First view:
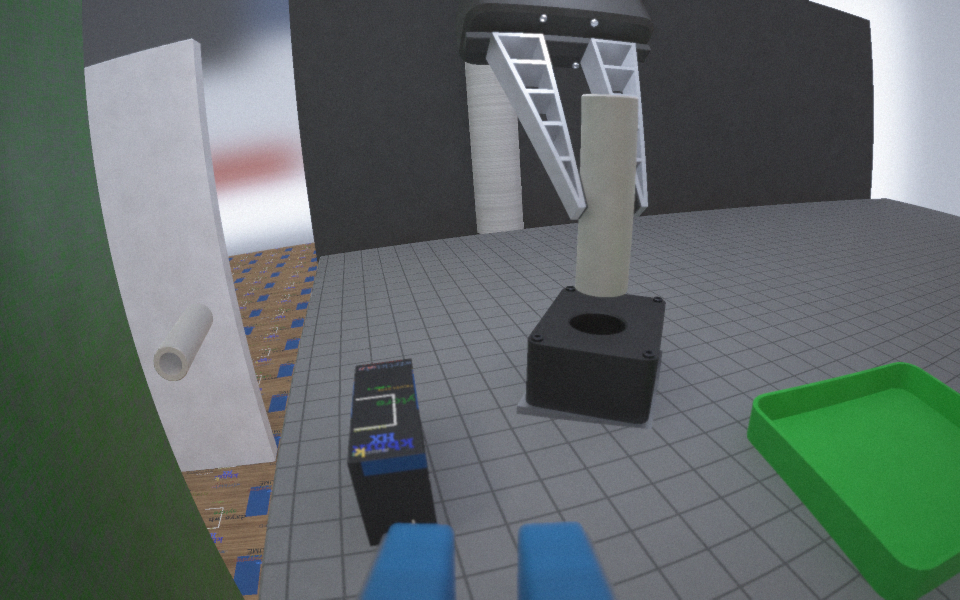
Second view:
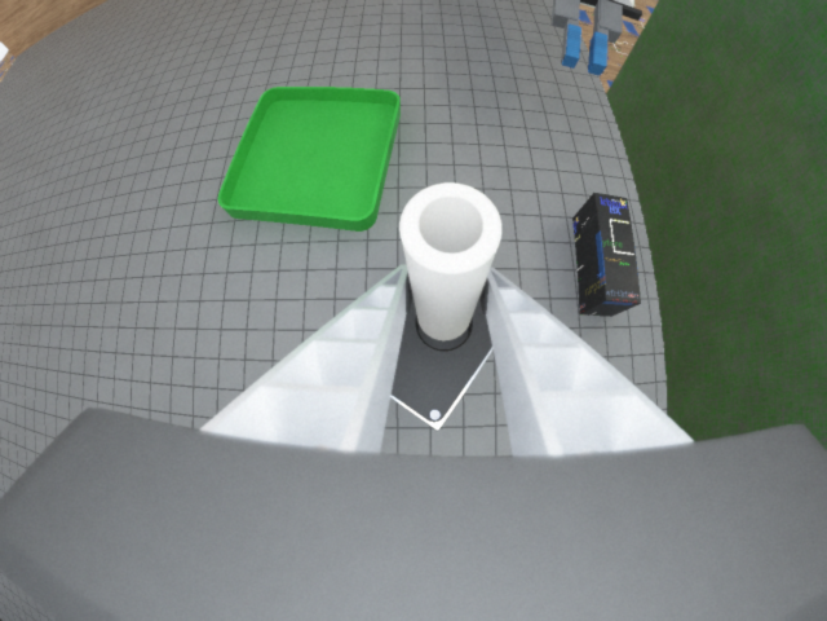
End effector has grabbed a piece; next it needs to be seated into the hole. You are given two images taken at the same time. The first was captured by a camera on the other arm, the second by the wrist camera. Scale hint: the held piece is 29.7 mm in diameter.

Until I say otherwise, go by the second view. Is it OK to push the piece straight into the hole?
Yes. It's lined up and straight, so guide it straight in.
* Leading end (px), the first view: (601, 287)
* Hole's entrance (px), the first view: (597, 322)
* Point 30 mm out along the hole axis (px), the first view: (601, 272)
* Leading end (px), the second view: (444, 314)
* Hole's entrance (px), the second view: (444, 322)
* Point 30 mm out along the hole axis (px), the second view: (445, 309)
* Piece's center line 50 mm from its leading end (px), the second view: (446, 285)
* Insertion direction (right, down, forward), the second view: [0.06, 0.26, 0.97]
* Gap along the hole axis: 21 mm
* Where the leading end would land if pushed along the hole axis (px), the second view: (443, 322)
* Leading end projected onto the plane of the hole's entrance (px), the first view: (598, 322)

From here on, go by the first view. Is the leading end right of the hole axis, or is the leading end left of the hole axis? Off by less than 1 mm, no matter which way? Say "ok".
ok
